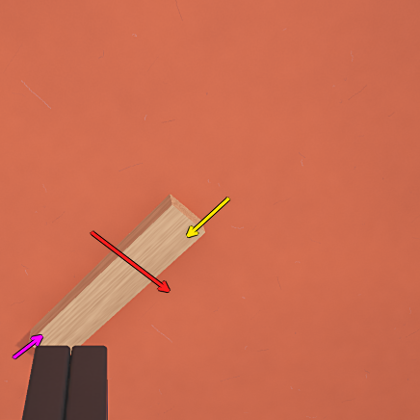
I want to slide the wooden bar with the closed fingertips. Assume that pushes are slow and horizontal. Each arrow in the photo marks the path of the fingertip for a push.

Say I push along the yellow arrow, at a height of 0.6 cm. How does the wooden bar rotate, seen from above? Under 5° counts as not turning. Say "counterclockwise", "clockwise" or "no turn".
no turn
